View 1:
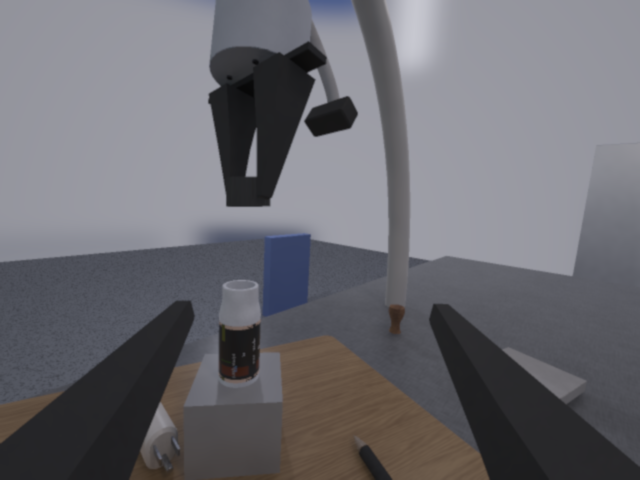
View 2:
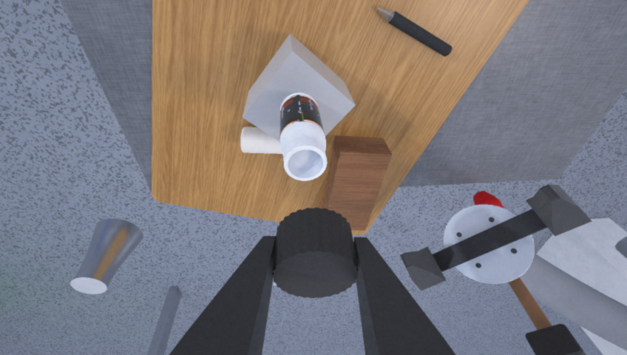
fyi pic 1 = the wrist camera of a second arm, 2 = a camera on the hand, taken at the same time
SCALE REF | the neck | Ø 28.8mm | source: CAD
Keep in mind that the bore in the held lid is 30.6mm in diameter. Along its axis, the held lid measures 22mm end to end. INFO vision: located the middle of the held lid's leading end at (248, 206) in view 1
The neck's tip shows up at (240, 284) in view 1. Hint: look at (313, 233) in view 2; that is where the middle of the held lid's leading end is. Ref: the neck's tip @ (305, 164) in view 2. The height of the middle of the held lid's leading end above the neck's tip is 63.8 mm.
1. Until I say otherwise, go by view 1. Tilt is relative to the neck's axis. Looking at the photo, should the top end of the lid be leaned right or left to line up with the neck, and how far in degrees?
Right, 2.5°

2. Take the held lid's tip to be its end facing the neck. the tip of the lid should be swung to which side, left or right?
left

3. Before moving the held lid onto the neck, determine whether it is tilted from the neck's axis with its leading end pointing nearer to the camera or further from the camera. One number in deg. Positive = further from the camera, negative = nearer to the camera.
-2.7

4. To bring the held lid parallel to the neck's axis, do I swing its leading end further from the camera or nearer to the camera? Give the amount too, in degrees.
2.7 degrees further

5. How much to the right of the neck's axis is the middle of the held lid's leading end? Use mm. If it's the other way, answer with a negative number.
5.2

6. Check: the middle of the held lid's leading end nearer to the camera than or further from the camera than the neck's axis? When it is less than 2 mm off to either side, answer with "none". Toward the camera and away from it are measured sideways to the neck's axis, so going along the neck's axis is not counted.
further

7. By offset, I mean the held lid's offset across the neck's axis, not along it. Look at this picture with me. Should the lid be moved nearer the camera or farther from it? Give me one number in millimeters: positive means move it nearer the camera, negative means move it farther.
+4.3 mm
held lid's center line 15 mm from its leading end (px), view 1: (248, 187)
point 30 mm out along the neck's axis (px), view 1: (241, 248)
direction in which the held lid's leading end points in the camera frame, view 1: [0.00, 0.99, 0.11]
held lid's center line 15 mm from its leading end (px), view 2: (315, 261)
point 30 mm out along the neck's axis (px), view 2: (309, 195)
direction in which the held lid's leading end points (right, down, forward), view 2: [-0.03, -0.63, 0.77]
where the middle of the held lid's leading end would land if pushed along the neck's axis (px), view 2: (304, 156)
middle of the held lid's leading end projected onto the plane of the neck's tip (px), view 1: (247, 283)

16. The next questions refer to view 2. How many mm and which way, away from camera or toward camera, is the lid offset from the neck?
6.7 mm toward the camera.

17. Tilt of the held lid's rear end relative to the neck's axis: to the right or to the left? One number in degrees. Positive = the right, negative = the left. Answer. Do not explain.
-3.6
